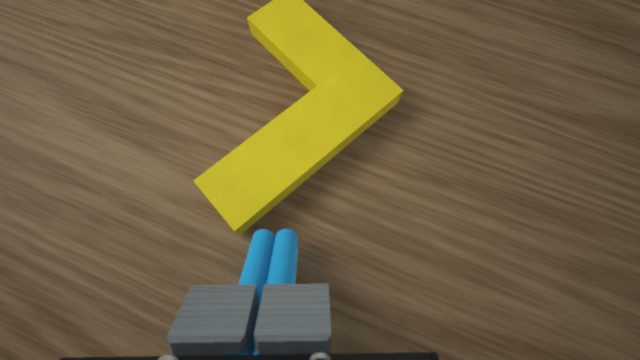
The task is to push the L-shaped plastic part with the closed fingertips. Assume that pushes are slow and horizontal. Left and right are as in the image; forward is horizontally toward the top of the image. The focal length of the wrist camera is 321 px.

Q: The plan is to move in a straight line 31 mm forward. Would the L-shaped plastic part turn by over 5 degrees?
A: Yes
